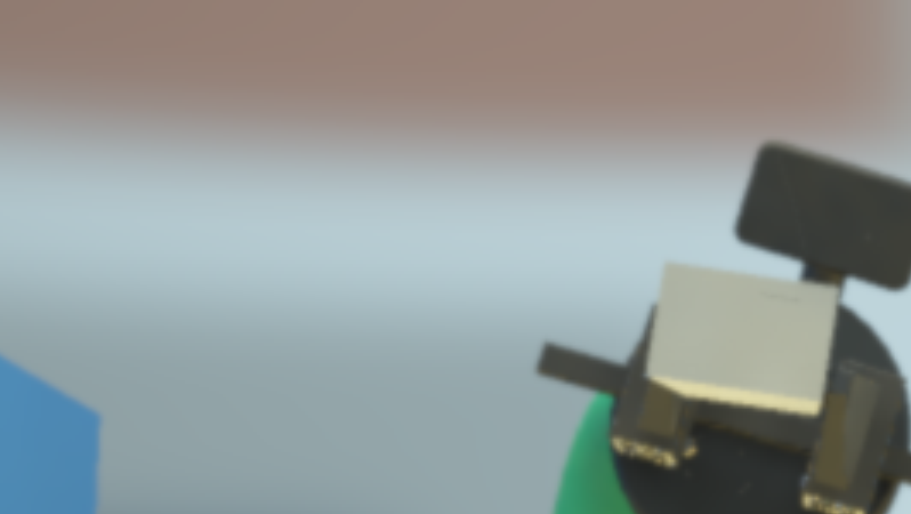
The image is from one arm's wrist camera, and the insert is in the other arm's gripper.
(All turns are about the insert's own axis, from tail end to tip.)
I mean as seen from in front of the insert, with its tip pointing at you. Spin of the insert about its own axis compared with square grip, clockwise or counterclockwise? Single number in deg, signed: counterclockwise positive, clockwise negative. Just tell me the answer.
8
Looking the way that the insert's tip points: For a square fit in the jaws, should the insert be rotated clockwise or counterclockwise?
counterclockwise
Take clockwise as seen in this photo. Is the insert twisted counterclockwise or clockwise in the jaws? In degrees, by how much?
counterclockwise, 8 degrees
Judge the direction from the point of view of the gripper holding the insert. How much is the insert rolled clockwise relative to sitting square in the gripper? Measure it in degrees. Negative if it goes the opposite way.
8
